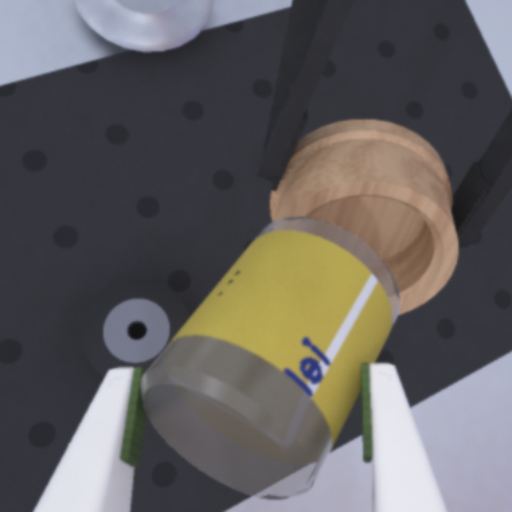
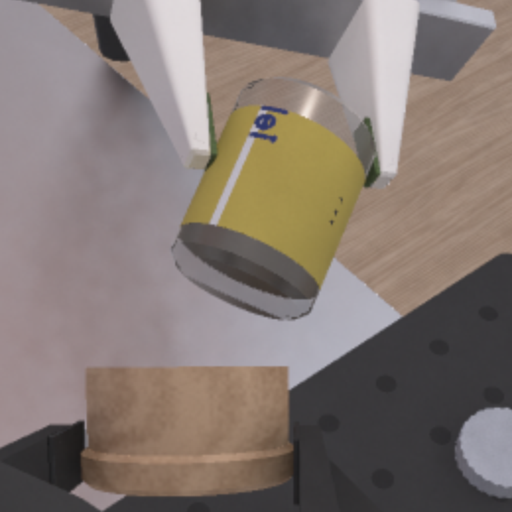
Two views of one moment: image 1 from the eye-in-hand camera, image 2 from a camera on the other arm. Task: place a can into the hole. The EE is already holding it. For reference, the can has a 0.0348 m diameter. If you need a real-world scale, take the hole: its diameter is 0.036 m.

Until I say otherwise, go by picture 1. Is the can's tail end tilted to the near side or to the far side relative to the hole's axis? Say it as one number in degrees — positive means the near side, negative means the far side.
-1

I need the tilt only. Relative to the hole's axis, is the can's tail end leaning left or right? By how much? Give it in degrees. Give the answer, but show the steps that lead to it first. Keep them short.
Leading end at (328, 274)
30 mm back along its center line: (259, 380)
If it were straight, that would be at (328, 390)
The difference has a component of 69.8 px left
At about 5.42 px/mm, that's 69.8 / 5.42 = 12.9 mm
Its tail end leans asin(12.9 / 30) = 25° that way, so its leading end points right
Answer: 25° left

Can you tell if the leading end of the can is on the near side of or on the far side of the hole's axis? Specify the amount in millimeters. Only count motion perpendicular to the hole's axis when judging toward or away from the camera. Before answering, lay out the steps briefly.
Picture 1: leading end at (328, 274), hole at (364, 257)
Picture 2: leading end at (237, 289), hole at (188, 366)
Let g be the gap along the axis, d the offset away from picture 1's camera, and s the offset to the right in picture 1
s ≈ -8.4 mm
In picture 1 it looks 3.2 mm out along the axis: 0.68 g + 0.73 d + 0.03 s = 3.2
In picture 2 it looks 17.4 mm out along the axis: 1.0 g = 17.4
Solving: g = 17.4 mm, d = -11.5 mm
Answer: 11.5 mm to the near side

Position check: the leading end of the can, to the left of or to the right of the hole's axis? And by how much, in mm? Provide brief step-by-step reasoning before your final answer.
Leading end at (328, 274), hole at (364, 257)
Gap along the axis ≈ 17.4 mm
Pushed straight in, it lands at (328, 224)
Its miss has a component of 34.1 px left
Scale that way ≈ 4.05 px/mm
Offset = 34.1 / 4.05 = 8.4 mm
Answer: 8.4 mm left

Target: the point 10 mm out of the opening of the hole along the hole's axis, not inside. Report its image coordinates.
(366, 286)

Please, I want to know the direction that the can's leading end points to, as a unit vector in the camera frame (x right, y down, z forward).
[0.42, -0.60, 0.68]

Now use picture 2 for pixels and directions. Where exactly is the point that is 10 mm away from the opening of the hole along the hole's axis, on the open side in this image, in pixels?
(187, 324)

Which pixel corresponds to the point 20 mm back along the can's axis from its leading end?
(270, 212)

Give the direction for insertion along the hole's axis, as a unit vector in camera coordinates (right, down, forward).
[0.01, 1.00, 0.07]

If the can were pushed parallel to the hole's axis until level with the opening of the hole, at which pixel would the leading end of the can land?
(238, 366)

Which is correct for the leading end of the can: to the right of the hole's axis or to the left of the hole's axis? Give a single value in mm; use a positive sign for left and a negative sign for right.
-11.7

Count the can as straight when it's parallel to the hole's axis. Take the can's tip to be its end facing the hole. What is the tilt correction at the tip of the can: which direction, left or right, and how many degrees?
Right, 24°

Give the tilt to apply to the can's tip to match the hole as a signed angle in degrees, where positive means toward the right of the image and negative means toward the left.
+24°
